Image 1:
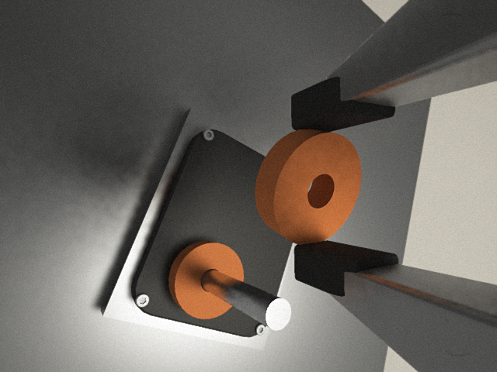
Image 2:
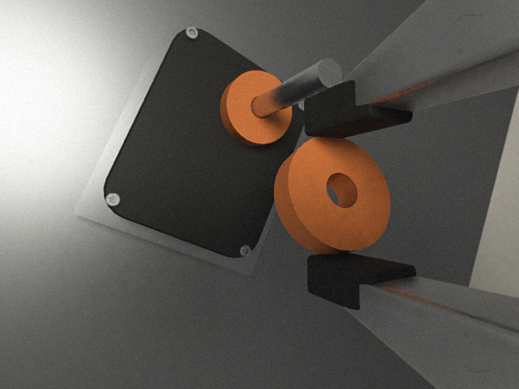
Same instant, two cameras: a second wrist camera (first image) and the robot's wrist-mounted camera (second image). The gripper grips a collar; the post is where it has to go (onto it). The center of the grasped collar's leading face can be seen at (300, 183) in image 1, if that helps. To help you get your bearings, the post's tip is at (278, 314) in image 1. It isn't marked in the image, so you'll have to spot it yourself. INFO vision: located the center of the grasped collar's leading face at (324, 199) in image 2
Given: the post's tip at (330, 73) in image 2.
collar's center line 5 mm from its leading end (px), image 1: (311, 187)
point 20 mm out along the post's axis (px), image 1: (327, 338)
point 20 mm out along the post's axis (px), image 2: (379, 48)
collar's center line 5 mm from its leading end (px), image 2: (334, 194)
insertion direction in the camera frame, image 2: [-0.43, -0.02, 0.90]
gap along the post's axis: 5.2 mm
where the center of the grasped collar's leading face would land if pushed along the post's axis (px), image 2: (313, 198)
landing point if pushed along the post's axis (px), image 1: (289, 184)

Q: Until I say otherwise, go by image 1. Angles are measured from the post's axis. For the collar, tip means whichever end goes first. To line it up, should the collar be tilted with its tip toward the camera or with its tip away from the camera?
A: Tilt it 7° with its tip away from the camera.

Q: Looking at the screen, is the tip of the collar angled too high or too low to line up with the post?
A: Too high

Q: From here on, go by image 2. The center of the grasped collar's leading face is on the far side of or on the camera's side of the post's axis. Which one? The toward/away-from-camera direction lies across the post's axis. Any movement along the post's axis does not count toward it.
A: camera's side

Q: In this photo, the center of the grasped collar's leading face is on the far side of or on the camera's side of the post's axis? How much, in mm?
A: camera's side, 15.0 mm
